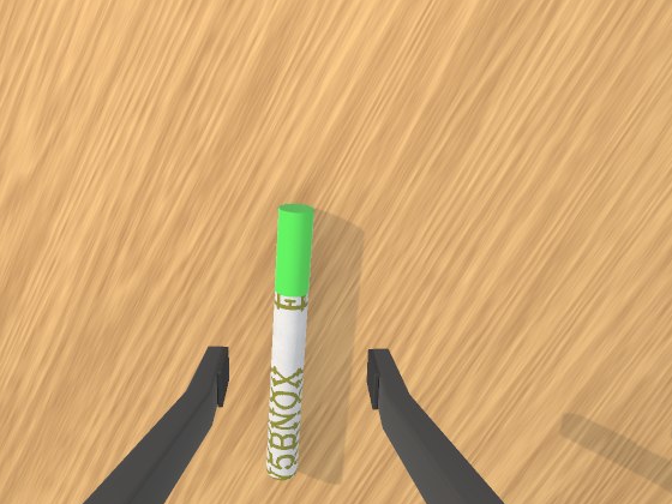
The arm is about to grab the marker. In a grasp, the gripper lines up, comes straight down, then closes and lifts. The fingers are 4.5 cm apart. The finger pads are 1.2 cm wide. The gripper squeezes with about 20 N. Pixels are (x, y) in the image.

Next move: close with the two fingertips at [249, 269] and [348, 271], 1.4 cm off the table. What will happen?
It slips out of the fingers as they lift.
